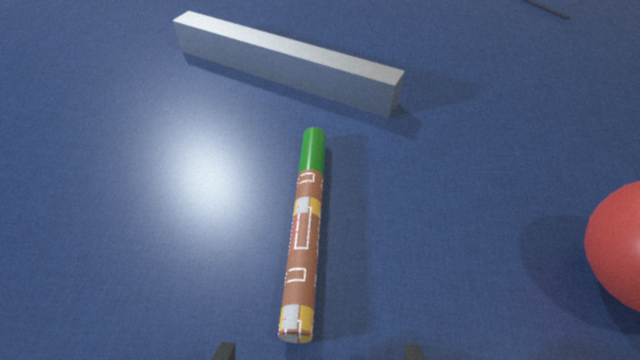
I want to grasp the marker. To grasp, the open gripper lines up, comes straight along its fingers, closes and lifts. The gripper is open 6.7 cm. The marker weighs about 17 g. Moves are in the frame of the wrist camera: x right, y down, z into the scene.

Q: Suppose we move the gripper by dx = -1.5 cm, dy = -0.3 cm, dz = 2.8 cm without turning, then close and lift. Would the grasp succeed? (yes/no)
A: yes
